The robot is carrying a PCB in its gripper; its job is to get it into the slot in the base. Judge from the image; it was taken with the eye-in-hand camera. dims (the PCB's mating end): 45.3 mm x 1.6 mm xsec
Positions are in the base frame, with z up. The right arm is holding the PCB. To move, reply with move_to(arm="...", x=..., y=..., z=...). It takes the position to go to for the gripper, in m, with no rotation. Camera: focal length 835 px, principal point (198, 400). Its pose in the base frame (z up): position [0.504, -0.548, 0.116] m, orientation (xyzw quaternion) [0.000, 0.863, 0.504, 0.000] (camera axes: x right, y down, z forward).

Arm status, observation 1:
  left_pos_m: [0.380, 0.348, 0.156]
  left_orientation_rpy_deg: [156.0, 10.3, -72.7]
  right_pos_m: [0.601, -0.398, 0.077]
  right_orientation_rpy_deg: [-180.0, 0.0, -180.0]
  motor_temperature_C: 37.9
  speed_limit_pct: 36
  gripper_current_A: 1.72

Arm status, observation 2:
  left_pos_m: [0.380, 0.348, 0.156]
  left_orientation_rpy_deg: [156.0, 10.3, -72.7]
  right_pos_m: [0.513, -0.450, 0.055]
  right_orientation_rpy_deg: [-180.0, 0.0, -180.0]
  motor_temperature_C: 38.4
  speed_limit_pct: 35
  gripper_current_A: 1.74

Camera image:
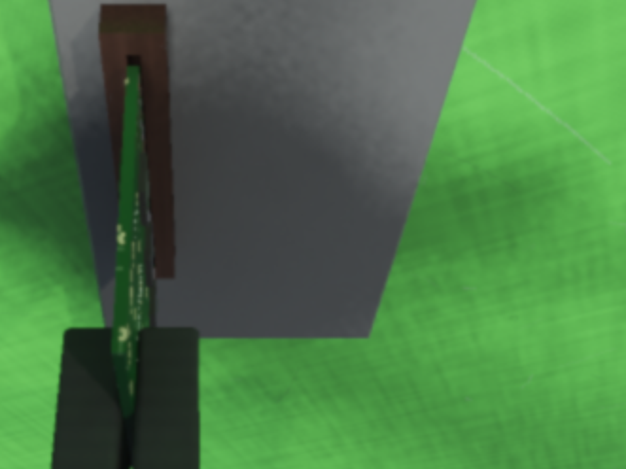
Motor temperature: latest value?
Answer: 38.4 C
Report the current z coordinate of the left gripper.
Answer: 0.156 m
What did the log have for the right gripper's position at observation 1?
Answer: [0.601, -0.398, 0.077]
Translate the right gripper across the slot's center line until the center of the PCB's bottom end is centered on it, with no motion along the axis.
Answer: move_to(arm="right", x=0.513, y=-0.450, z=0.055)
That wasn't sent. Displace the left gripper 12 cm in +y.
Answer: move_to(arm="left", x=0.380, y=0.468, z=0.156)
